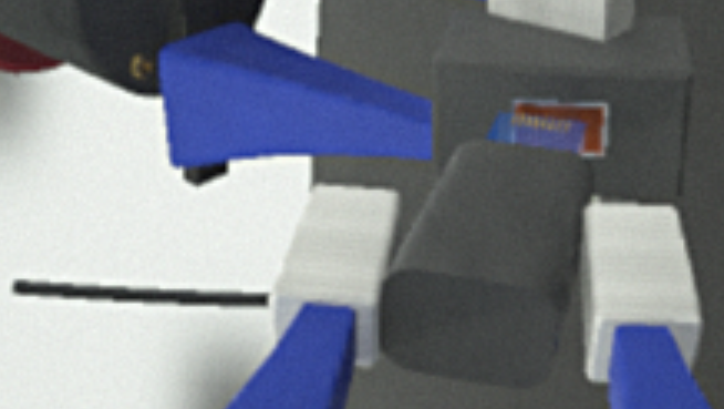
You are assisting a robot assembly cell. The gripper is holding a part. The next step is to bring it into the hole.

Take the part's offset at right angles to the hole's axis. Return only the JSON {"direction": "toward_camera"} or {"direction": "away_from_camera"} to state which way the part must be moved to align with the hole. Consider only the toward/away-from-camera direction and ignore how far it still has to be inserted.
{"direction": "away_from_camera"}
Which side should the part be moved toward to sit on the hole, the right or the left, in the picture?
right
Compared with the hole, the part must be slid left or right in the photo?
Right
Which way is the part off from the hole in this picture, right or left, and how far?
Left, 2 mm
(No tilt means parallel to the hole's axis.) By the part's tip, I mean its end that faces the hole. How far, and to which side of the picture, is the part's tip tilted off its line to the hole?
5.8° to the right
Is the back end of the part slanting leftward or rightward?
It slants leftward.
